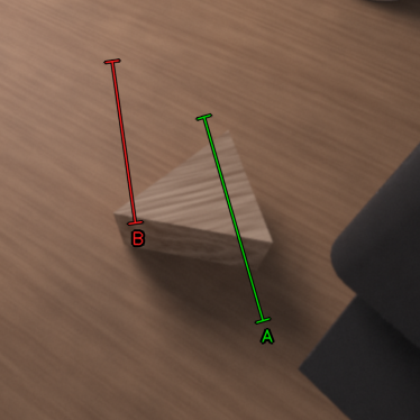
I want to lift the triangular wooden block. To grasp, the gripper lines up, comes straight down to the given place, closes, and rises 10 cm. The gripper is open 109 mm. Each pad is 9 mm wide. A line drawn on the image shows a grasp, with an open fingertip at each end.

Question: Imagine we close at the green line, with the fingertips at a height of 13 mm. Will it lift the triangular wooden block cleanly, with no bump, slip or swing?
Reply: Yes.
